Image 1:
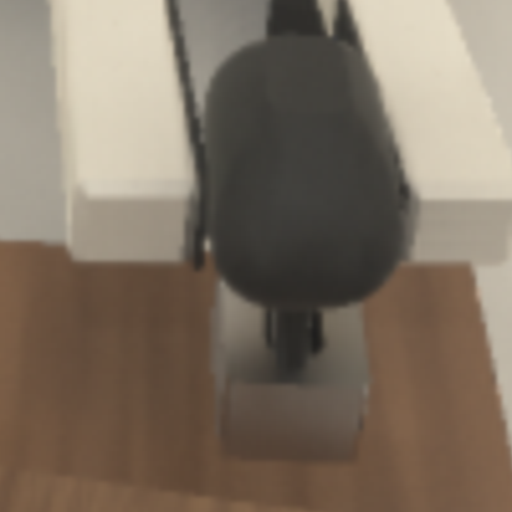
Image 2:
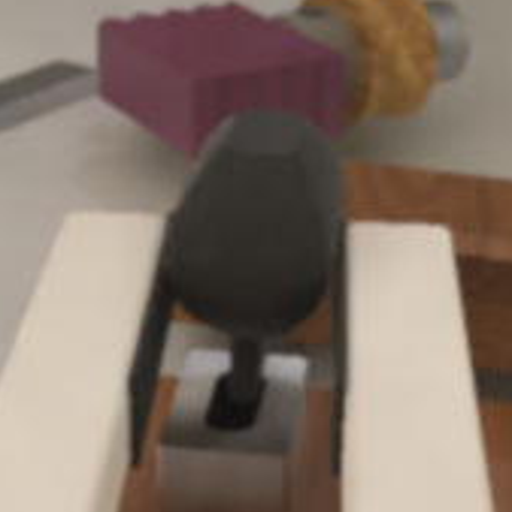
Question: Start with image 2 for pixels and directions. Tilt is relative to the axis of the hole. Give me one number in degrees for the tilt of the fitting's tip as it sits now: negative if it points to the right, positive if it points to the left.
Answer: +3°
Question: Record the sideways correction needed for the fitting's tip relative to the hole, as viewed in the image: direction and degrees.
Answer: Right, 3°
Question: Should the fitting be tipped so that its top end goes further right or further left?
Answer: left
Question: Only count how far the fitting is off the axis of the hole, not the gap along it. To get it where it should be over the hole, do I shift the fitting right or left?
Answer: left
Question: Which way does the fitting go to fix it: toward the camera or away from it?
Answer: Toward the camera, 4.5 mm.
